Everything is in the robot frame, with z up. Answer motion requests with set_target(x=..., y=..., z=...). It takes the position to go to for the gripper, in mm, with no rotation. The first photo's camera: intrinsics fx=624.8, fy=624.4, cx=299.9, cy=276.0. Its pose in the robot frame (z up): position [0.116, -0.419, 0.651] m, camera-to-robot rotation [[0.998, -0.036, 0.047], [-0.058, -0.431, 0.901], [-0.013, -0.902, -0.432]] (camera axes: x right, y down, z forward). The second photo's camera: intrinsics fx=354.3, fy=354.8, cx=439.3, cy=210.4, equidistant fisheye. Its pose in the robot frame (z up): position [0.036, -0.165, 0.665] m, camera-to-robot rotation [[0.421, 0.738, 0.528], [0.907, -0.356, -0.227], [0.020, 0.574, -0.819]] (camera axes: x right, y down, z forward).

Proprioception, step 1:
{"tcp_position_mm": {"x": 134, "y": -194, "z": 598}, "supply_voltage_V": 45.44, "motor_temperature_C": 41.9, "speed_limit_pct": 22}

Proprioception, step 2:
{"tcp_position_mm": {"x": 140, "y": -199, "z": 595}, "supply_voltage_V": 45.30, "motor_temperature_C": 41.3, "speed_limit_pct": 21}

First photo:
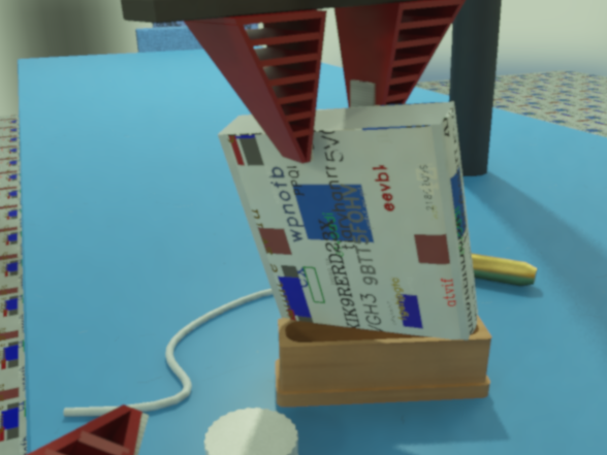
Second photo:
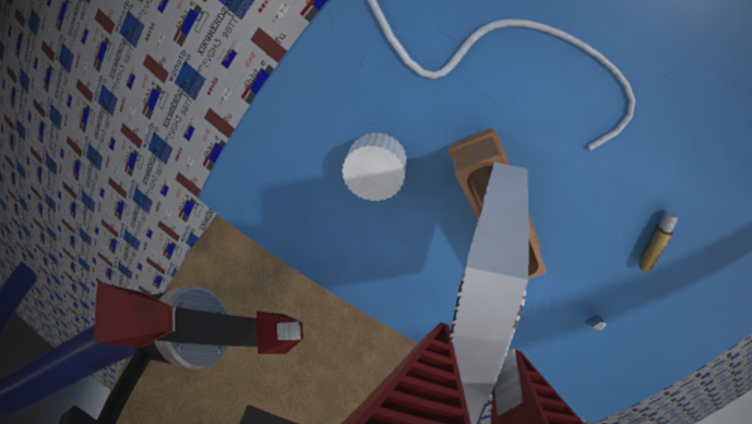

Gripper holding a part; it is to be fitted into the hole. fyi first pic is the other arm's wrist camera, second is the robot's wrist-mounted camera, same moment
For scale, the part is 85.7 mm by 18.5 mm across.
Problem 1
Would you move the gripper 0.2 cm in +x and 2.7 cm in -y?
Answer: set_target(x=142, y=-226, z=595)
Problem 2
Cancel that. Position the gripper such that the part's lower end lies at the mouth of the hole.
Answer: set_target(x=145, y=-192, z=584)
